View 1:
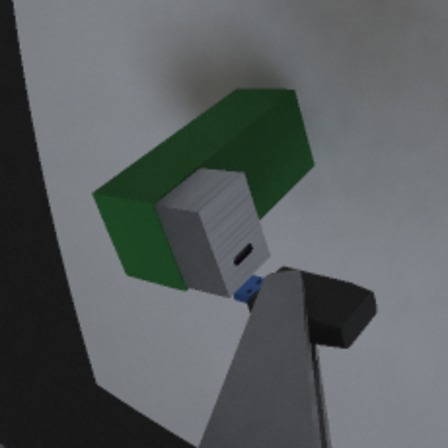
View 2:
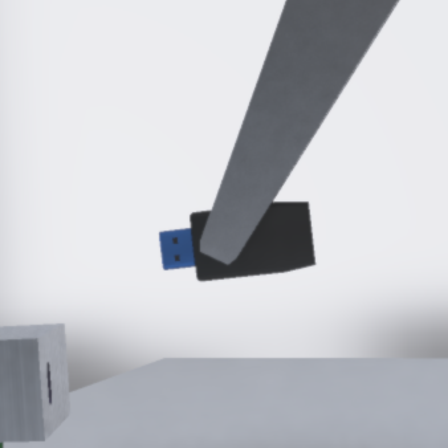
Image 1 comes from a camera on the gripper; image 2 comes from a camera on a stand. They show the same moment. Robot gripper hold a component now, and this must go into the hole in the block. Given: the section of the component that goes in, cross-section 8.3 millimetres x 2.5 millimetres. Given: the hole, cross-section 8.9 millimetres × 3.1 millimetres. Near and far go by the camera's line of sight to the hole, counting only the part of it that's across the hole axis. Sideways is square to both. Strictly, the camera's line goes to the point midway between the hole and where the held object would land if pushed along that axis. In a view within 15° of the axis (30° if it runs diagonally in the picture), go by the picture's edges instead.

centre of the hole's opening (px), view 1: (243, 254)
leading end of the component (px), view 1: (244, 287)
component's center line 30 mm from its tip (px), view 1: (356, 318)
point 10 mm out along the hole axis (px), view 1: (272, 260)
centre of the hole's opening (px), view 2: (49, 383)
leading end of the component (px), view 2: (161, 251)
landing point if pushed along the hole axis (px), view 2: (53, 258)
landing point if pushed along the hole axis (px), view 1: (171, 270)
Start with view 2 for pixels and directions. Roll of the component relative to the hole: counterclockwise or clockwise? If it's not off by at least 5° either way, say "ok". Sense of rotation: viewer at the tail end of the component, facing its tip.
ok
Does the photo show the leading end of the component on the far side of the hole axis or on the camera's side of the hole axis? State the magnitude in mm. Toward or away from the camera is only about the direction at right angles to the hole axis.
far side, 10.6 mm
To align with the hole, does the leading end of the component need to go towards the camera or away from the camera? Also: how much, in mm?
towards, 10.6 mm
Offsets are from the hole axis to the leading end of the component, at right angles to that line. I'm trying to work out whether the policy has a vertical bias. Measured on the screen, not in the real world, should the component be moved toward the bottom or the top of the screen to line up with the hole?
Bottom
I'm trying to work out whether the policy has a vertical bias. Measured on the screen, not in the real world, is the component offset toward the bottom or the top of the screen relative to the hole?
Top
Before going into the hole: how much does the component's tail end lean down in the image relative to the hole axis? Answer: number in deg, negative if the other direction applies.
-3
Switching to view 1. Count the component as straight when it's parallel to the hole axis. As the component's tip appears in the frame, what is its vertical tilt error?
Tip tilted up
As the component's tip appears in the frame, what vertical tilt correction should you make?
Tip tilted down
